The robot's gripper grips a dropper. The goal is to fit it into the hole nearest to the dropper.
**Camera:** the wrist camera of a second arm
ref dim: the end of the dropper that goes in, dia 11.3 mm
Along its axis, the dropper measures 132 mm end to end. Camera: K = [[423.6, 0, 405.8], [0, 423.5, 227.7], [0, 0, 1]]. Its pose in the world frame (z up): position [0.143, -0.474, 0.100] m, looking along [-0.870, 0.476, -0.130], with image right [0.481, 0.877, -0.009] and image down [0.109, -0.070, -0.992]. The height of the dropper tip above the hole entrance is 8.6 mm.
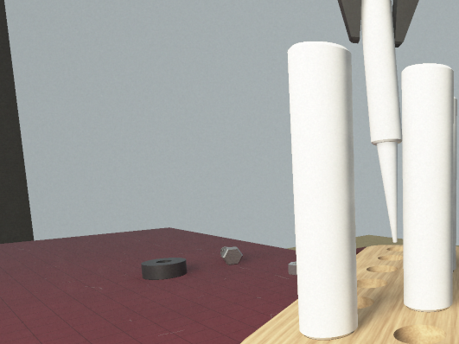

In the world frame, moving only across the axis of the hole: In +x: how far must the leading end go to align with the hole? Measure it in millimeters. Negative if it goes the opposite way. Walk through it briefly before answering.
Move right ≈ -2.0 mm, along [0.45, 0.89, 0.00]
Move away from the camera ≈ 0.1 mm, along [-0.89, 0.45, 0.00]
x: -2.0 × 0.45 + 0.1 × -0.89 = -1.0 mm
Answer: -1.0
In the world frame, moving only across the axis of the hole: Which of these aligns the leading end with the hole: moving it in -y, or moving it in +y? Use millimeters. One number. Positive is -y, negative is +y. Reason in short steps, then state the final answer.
Move right ≈ -2.0 mm, along [0.45, 0.89, 0.00]
Move away from the camera ≈ 0.1 mm, along [-0.89, 0.45, 0.00]
y: -2.0 × 0.89 + 0.1 × 0.45 = -1.7 mm
Answer: 1.7
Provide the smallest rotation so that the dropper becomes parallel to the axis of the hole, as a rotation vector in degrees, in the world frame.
[-1, 6, 0]
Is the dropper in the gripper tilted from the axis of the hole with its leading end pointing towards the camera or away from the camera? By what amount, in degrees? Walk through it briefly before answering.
If it were straight, the dropper would be seen about 81° from end-on
It's seen about 85° from end-on
Its tail end leans 85 - 81 = 4° away from the camera, so its leading end points towards the camera
Answer: 4° towards
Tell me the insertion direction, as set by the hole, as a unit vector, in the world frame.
[0.00, 0.00, -1.00]
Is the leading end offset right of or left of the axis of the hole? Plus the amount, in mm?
2.0 mm right
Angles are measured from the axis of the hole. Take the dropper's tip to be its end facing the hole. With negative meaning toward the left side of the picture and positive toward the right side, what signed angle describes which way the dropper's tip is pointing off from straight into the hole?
+4°
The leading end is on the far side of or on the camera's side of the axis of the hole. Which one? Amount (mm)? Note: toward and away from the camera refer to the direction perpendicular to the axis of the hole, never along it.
Unclear from this view: probably between 4.0 mm to the camera's side and 8.0 mm to the far side. A closer look or another angle would help.
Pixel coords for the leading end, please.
(395, 242)
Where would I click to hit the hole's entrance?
(391, 257)
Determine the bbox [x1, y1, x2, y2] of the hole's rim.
[377, 255, 405, 260]
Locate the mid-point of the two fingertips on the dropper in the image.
(376, 43)
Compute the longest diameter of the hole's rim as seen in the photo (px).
28
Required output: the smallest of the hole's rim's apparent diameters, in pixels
6
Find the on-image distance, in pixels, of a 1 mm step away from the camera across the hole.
0.4
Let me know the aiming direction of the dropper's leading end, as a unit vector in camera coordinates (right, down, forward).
[0.08, 1.00, 0.05]
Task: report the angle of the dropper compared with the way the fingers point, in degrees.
11
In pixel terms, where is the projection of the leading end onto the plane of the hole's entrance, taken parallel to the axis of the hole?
(395, 257)
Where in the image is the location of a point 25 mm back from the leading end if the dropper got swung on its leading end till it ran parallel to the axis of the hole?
(394, 195)
